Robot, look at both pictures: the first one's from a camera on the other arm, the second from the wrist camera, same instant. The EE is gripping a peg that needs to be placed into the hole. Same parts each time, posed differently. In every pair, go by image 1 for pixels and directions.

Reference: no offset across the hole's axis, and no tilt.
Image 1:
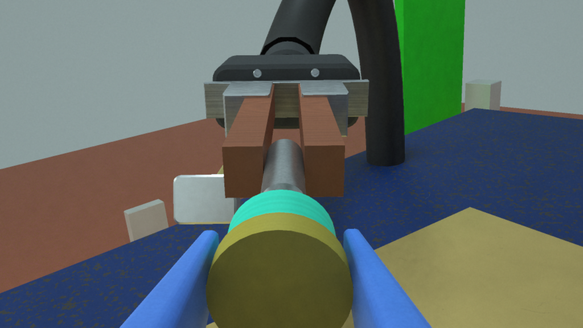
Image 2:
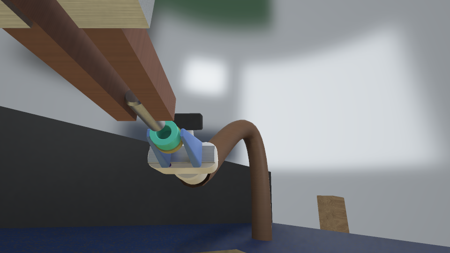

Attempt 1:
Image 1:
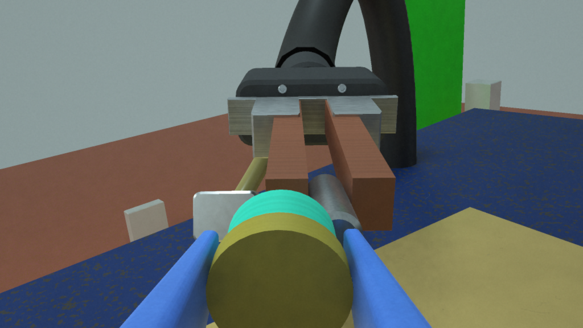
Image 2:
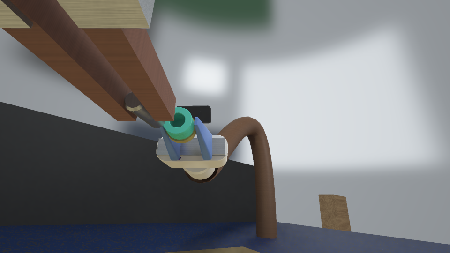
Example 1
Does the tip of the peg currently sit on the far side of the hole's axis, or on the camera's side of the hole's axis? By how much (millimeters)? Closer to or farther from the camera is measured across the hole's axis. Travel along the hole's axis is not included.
5 mm to the far side
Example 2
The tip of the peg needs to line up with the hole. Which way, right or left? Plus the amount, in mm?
15 mm left
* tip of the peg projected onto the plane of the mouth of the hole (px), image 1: [340, 251]

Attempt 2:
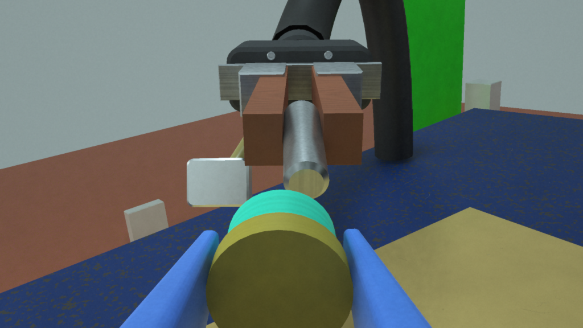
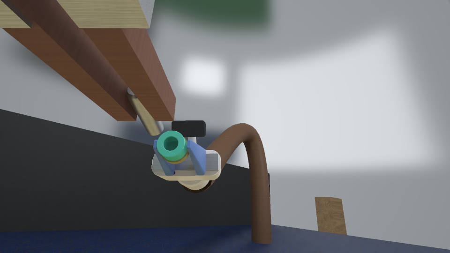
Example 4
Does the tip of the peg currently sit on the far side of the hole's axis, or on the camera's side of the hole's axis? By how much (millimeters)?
4 mm to the camera's side
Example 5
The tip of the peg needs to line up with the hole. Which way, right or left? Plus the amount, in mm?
7 mm left
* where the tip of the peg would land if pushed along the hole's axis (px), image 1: [309, 222]
